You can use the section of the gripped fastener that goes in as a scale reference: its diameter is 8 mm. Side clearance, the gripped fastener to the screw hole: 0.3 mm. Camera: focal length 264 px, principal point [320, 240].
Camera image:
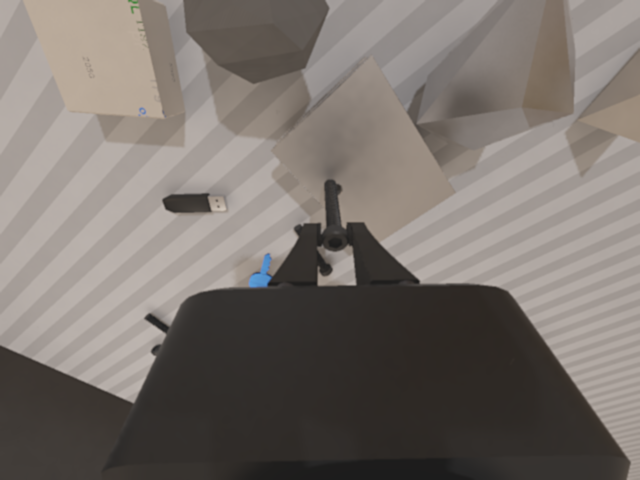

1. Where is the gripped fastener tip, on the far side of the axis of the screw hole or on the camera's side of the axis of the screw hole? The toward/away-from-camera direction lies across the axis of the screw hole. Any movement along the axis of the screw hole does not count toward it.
camera's side

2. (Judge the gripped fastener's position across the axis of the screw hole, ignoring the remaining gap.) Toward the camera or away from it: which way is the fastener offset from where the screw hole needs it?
Toward

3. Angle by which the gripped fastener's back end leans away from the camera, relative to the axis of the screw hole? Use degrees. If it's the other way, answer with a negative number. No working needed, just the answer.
7.0

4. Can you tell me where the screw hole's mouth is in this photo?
[335, 190]

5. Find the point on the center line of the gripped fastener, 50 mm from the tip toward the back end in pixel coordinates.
[334, 235]

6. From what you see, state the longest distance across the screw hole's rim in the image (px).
13 px

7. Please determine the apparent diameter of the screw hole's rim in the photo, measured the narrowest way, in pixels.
12 px

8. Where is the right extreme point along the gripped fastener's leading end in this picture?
[336, 183]

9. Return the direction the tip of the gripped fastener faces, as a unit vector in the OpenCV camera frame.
[-0.01, -0.64, 0.77]

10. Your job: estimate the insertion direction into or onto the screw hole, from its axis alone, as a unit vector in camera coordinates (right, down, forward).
[-0.01, -0.54, 0.84]

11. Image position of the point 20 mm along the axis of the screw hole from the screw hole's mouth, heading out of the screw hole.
[337, 203]

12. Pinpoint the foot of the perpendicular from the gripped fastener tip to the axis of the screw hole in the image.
[336, 193]

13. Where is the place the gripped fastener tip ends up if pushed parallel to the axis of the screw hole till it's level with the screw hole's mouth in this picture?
[329, 180]
